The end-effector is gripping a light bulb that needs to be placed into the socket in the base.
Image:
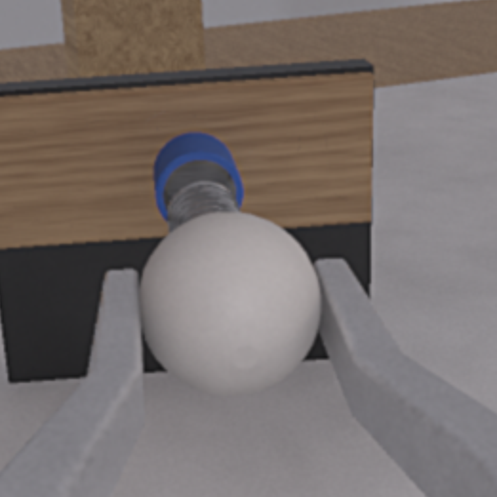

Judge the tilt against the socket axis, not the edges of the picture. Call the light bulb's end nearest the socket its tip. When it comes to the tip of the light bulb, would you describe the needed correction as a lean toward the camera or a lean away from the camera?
Away
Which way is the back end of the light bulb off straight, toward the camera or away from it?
Away from the camera, by 8°.
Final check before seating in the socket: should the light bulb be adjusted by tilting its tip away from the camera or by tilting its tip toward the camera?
It should be adjusted by tilting its tip 8° away from the camera.
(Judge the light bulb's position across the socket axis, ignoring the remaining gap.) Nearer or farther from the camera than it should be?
farther
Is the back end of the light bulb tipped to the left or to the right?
right
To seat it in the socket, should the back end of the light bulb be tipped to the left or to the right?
left
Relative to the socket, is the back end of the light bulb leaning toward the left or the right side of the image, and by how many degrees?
Toward the right side, 2 degrees
